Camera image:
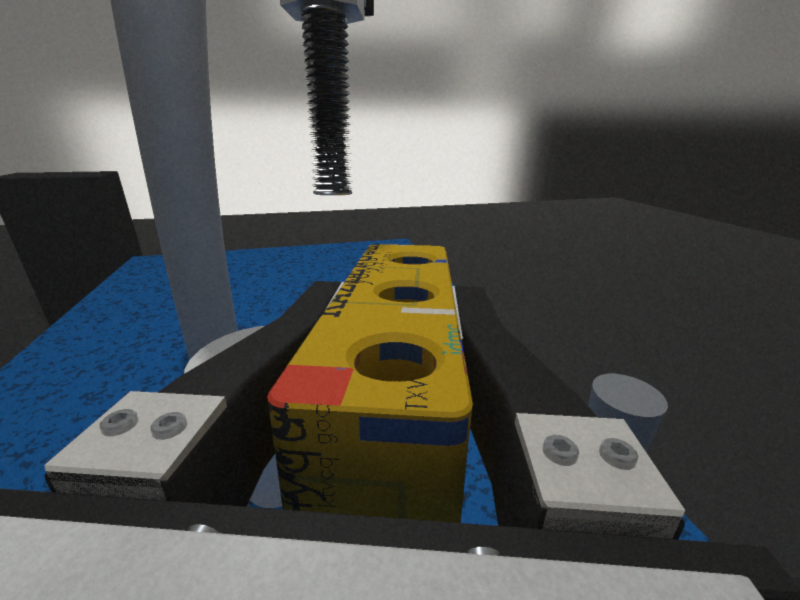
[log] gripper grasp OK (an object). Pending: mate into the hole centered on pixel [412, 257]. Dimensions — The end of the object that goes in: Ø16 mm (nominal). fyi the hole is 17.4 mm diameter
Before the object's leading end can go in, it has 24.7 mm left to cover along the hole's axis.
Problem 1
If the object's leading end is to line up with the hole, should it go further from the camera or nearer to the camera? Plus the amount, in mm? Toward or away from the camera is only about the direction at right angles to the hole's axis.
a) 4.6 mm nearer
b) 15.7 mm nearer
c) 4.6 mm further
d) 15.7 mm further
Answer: a
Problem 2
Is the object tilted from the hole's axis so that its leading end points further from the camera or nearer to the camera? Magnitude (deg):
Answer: 0 degrees
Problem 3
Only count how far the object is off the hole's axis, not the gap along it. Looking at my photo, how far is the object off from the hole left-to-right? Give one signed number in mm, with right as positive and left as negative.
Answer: -31.5 mm
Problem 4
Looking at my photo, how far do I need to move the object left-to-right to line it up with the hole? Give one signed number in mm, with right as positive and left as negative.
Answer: +31.5 mm
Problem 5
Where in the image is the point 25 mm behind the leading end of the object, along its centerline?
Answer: (329, 123)
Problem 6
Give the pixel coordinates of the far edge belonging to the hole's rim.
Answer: (410, 252)
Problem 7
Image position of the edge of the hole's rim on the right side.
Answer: (433, 257)
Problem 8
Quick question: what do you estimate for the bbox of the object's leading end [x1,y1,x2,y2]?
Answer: [314, 192, 351, 195]
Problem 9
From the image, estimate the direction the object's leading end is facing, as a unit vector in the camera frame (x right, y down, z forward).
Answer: [-0.01, 0.94, 0.35]
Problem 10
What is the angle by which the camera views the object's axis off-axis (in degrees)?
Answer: 85 degrees
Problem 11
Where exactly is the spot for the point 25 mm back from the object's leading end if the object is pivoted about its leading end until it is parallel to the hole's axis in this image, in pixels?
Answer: (329, 123)
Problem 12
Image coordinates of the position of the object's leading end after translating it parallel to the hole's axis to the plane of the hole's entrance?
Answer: (335, 255)
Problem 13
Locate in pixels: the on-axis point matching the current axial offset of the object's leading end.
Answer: (413, 195)
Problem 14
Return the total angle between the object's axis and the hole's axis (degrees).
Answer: 0 degrees
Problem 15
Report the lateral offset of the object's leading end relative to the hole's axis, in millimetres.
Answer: 31.8 mm
